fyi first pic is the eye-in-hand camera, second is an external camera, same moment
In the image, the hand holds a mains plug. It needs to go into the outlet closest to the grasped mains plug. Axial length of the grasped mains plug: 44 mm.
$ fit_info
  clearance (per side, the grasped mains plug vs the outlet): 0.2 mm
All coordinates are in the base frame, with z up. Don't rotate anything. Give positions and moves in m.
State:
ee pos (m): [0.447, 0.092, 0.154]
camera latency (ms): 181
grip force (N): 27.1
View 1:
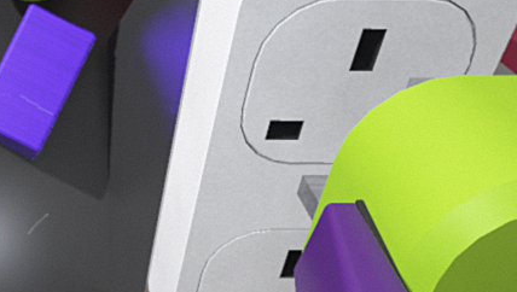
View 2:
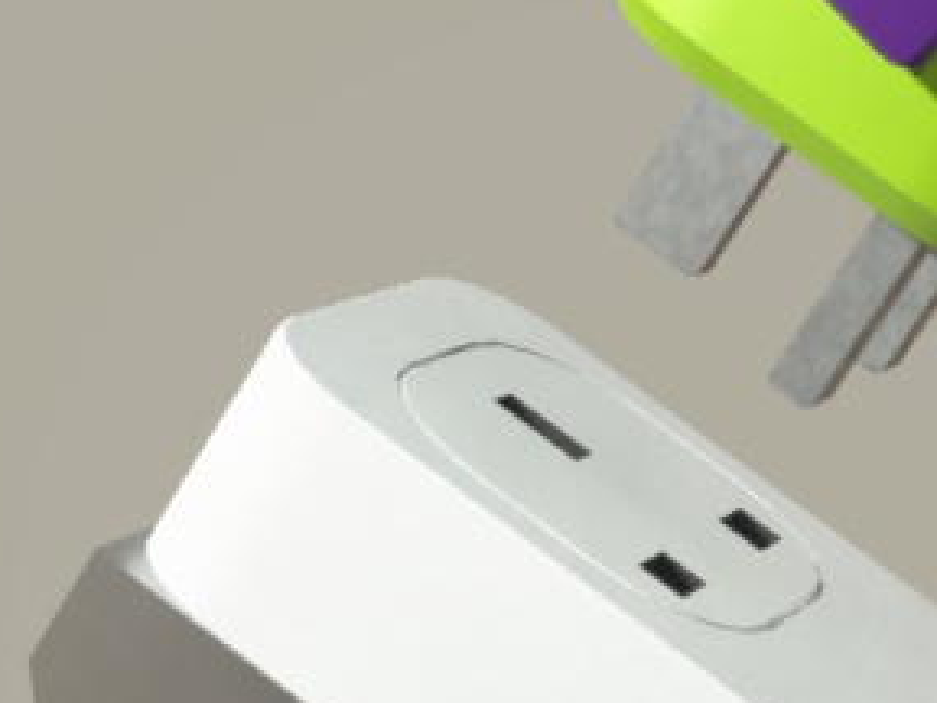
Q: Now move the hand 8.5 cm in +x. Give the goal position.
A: [0.532, 0.092, 0.154]
